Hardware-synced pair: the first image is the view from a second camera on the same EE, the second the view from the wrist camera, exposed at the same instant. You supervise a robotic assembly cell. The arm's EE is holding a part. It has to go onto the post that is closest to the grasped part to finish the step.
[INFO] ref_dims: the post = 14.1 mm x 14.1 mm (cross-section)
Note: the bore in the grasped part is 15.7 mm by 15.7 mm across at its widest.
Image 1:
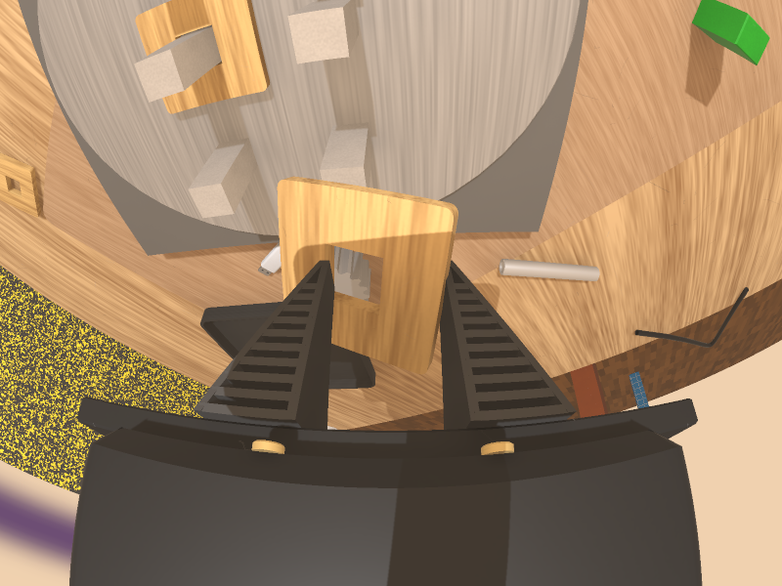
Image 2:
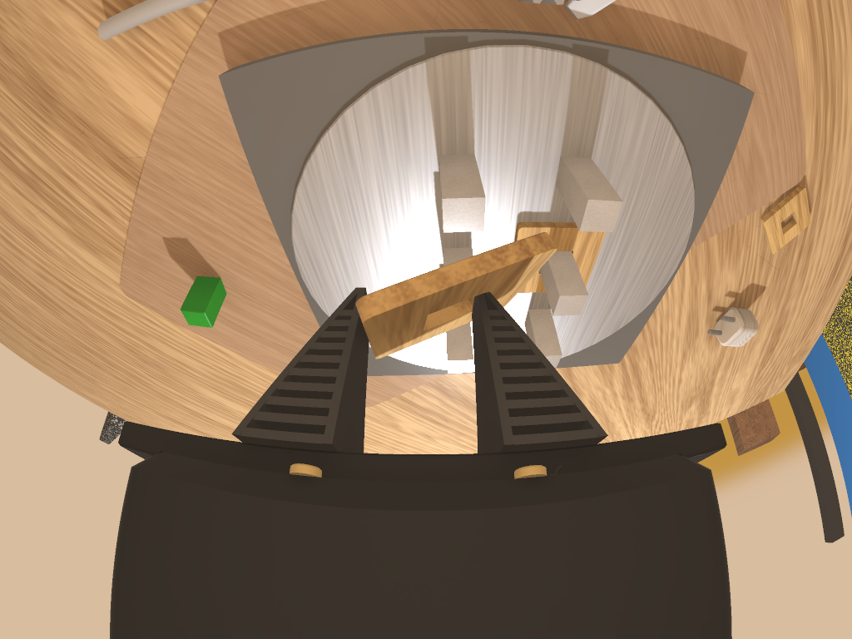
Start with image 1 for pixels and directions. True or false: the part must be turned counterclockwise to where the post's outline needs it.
True
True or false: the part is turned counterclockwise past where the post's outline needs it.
False
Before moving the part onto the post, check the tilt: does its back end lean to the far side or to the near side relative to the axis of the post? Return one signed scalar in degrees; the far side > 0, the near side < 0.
-20
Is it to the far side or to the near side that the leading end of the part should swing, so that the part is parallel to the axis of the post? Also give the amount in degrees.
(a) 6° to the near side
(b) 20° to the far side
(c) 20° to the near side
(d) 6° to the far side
c
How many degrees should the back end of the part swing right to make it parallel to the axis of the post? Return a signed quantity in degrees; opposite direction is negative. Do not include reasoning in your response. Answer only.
27
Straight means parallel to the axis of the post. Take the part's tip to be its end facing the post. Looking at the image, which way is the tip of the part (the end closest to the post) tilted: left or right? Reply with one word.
right
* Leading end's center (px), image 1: [360, 272]
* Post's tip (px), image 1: [344, 186]
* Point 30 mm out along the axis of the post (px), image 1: [334, 250]
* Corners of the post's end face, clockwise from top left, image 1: [319, 170], [363, 166], [368, 201], [327, 204]
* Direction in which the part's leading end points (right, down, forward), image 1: [0.39, -0.44, 0.81]
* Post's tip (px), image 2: [463, 215]
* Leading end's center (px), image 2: [446, 297]
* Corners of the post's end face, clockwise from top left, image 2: [442, 198], [485, 197], [483, 231], [443, 232]
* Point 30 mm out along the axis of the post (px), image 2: [472, 279]
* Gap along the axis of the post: 37.2 mm
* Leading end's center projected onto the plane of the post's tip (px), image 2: [441, 213]
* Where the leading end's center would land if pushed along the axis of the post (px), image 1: [367, 187]
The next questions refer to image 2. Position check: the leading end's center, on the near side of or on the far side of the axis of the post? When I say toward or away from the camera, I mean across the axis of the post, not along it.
Near side
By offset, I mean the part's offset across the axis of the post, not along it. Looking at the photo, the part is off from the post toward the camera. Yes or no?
Yes
